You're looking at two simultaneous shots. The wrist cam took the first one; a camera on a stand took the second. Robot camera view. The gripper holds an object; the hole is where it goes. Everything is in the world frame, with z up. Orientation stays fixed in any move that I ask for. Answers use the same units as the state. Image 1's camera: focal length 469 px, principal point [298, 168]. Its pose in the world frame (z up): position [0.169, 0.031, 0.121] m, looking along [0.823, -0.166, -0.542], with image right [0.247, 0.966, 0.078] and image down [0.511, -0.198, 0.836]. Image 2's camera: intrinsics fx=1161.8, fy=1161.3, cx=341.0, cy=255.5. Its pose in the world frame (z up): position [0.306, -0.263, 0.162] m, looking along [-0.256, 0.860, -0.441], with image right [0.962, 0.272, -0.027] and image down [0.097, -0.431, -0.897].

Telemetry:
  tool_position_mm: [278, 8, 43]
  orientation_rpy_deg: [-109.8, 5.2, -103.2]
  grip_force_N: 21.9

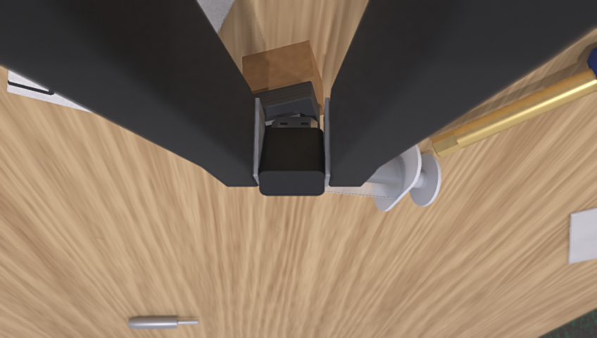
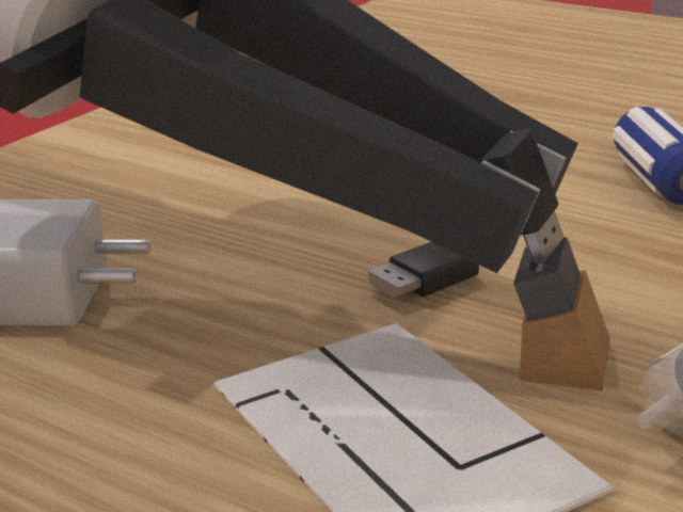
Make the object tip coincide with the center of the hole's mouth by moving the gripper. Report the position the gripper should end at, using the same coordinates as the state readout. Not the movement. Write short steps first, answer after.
Now at [278, 8, 43]
Move by [-1, -4, -1]
x: 278 - 1 = 277
y: 8 - 4 = 4
z: 43 - 1 = 42
=> [277, 4, 42]
